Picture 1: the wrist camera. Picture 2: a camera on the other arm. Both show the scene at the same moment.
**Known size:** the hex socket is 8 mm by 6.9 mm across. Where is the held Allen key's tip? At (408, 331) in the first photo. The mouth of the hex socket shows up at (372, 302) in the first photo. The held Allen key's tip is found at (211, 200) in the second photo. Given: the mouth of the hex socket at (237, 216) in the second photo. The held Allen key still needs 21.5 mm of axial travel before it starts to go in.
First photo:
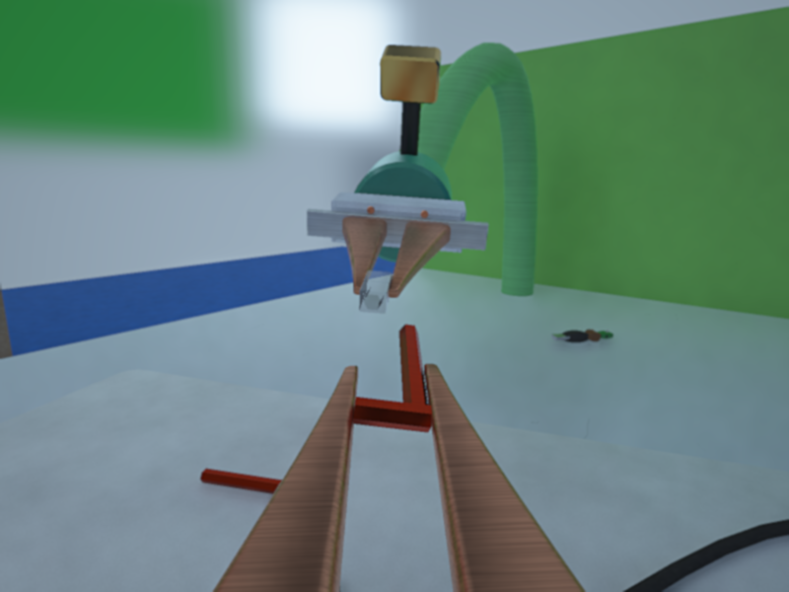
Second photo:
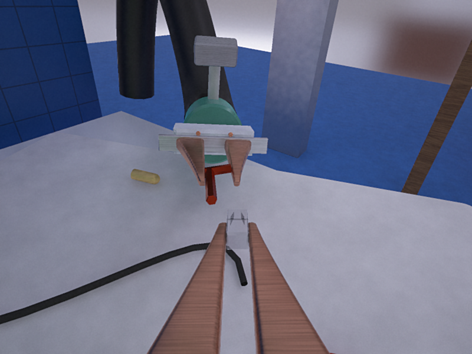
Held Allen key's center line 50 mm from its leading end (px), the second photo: (209, 171)

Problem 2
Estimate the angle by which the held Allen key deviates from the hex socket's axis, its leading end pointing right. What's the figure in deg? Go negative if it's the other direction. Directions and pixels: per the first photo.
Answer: -6

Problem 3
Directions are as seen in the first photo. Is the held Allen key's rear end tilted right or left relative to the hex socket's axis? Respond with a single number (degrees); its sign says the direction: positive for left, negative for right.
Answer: -6
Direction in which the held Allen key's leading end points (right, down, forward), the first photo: [-0.04, -0.39, 0.92]
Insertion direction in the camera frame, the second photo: [0.01, 0.38, -0.93]
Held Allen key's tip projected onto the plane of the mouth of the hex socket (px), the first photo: (411, 307)
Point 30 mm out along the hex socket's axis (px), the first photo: (361, 336)
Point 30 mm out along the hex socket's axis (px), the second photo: (237, 193)
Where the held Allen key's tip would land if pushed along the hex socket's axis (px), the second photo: (208, 218)
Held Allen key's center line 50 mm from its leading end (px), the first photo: (416, 416)

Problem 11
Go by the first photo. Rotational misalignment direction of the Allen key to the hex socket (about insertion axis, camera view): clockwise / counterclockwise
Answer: clockwise
